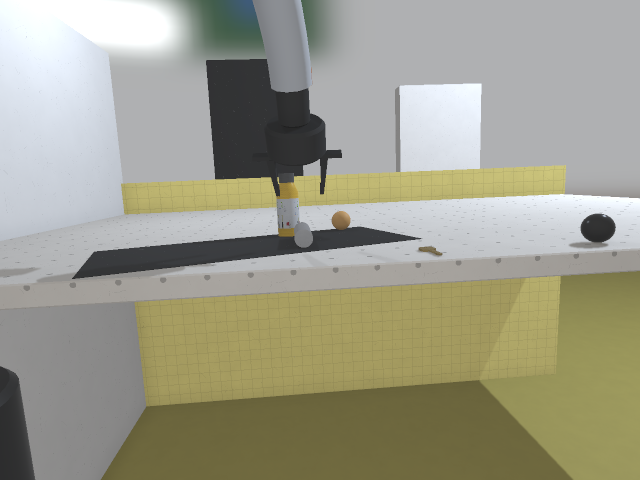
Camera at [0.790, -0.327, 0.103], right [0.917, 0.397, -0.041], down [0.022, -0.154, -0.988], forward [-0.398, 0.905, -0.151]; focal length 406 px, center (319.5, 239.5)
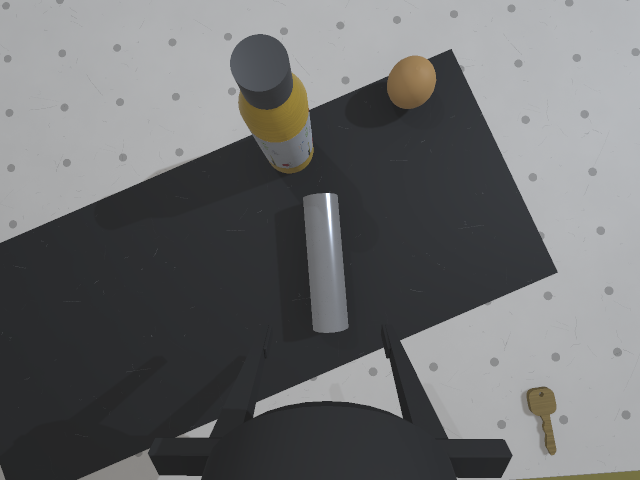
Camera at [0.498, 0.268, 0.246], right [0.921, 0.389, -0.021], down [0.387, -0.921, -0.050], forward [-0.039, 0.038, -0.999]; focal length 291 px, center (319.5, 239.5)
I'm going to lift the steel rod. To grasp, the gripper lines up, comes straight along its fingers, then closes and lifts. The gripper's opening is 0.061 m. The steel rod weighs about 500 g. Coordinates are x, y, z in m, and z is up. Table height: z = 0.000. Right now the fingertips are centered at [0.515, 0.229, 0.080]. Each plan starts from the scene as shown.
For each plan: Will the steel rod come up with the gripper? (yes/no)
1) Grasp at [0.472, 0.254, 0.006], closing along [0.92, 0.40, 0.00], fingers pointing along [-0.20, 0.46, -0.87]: no
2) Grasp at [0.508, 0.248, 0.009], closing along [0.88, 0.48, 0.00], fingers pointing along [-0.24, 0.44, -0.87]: yes
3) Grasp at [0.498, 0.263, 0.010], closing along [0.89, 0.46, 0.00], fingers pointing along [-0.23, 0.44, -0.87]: yes
